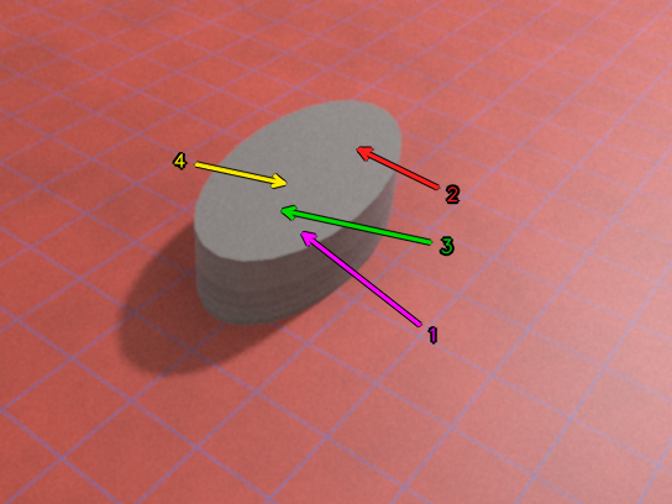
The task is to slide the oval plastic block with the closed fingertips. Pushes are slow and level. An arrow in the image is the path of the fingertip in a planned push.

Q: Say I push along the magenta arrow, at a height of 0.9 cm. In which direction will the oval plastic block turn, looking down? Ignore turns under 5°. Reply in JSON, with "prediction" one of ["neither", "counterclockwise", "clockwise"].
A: {"prediction": "clockwise"}
